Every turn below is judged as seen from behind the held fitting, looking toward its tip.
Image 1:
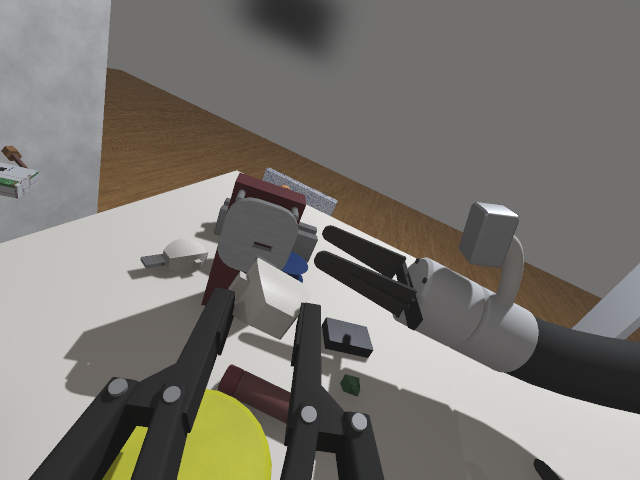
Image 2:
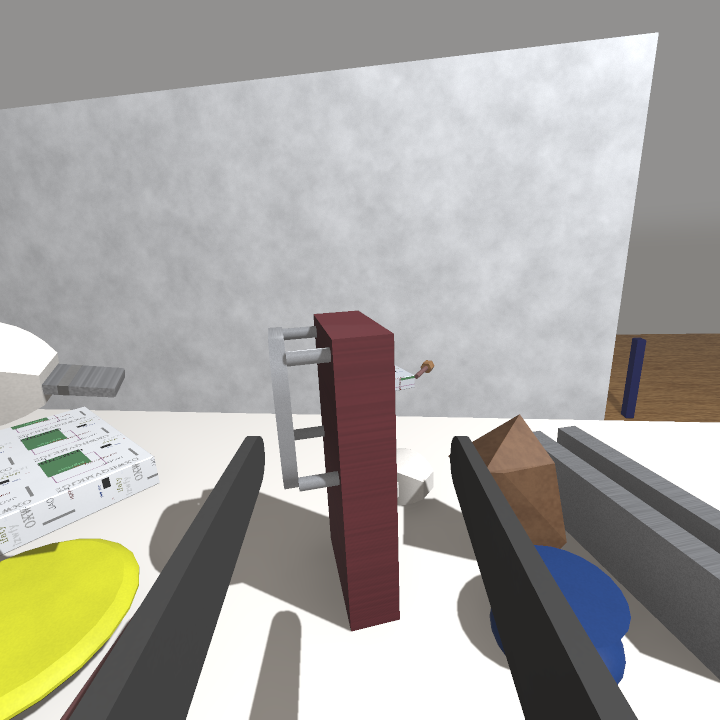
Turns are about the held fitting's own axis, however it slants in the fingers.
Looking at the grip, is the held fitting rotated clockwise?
Yes
